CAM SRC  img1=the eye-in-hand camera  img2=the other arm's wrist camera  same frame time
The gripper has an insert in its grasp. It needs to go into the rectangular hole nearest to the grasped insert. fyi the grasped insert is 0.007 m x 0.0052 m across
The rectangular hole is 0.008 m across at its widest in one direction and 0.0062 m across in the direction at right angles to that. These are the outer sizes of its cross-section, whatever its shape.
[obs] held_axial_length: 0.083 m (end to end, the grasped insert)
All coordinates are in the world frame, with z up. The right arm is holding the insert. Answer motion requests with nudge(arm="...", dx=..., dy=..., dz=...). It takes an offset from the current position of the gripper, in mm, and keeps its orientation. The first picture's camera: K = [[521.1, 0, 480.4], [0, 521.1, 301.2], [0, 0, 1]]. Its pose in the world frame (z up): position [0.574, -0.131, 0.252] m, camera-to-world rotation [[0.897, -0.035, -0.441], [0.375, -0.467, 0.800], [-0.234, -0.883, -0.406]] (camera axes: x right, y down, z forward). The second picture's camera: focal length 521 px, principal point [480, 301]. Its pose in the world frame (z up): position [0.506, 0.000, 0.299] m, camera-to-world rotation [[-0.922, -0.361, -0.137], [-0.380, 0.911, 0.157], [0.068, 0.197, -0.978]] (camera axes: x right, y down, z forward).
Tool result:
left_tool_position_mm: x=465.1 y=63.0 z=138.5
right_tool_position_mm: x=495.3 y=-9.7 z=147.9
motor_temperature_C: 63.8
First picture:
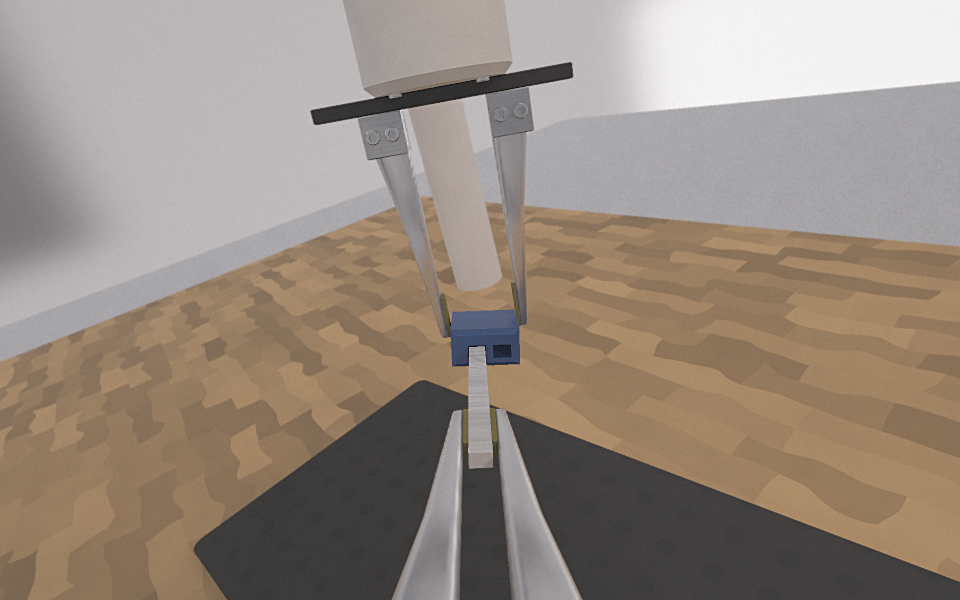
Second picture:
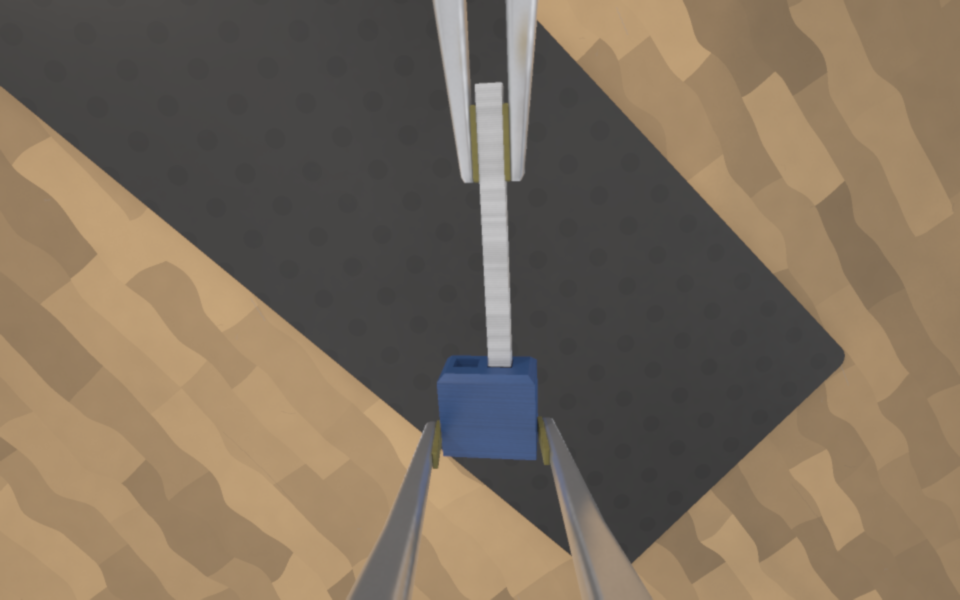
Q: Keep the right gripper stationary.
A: nudge(arm="right", dx=0.0, dy=0.0, dz=0.0)
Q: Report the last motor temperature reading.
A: 63.8 C
